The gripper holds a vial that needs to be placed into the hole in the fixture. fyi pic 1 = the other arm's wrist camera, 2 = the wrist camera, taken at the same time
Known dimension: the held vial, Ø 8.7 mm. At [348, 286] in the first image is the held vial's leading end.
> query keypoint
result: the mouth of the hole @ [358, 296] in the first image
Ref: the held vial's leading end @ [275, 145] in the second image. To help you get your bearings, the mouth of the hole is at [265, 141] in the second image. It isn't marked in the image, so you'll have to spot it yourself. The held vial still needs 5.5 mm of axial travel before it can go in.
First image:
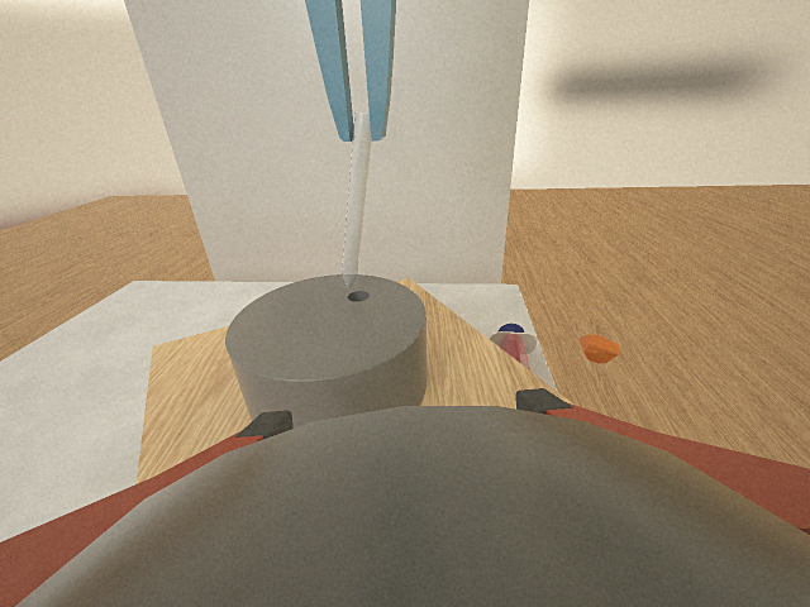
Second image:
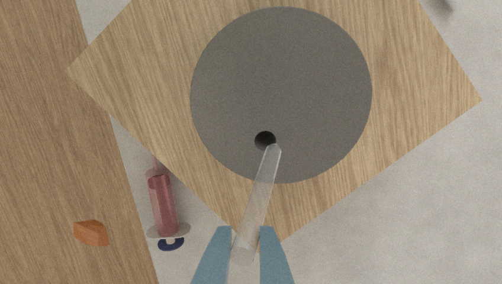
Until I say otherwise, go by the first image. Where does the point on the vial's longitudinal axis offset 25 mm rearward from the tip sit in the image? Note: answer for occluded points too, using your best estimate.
[352, 244]
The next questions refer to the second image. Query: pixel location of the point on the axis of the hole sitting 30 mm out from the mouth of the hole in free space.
[266, 163]
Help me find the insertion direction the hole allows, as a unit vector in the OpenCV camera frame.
[0.00, -0.37, 0.93]
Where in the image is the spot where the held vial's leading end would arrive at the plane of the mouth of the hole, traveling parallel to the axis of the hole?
[274, 141]
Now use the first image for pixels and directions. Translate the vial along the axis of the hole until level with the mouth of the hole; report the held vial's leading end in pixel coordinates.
[349, 295]
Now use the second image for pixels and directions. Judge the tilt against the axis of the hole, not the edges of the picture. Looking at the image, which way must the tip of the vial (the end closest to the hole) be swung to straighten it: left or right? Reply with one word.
left
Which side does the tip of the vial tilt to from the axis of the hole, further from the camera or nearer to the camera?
Nearer
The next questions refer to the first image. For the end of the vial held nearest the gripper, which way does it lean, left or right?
right
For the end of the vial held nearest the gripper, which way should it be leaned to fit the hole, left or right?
left
